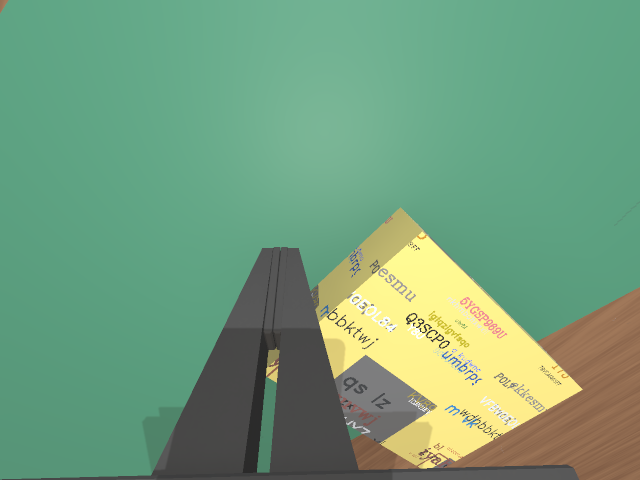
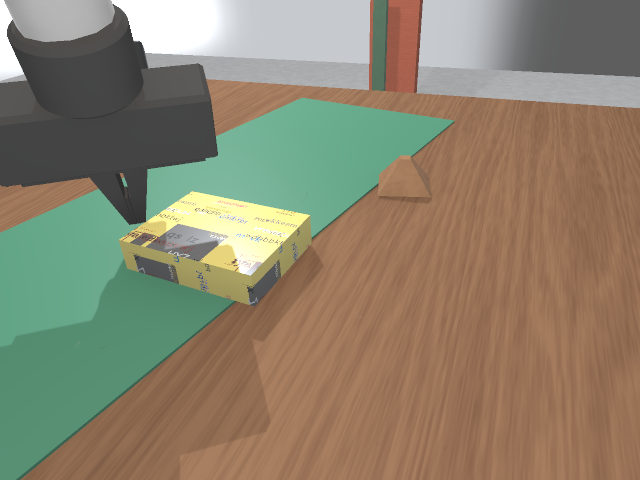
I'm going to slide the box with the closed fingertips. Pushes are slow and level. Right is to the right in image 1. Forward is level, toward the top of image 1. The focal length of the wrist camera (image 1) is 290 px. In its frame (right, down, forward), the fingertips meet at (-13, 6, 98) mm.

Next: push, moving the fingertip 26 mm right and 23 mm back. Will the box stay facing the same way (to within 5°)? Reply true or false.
true

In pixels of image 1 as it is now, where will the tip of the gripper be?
(355, 310)

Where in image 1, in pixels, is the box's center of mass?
(417, 358)

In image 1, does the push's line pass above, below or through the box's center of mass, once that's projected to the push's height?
Through it
